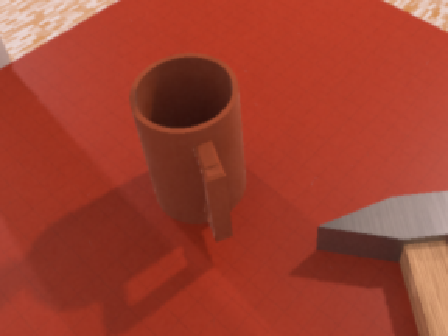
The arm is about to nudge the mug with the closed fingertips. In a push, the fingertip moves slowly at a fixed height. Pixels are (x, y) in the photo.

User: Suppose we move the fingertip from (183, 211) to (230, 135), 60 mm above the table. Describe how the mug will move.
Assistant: It slides, and turns counterclockwise by about 55° (seen from above).

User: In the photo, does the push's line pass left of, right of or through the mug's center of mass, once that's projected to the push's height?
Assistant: Right of it

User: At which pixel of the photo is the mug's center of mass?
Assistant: (197, 152)

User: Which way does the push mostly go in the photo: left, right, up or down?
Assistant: up
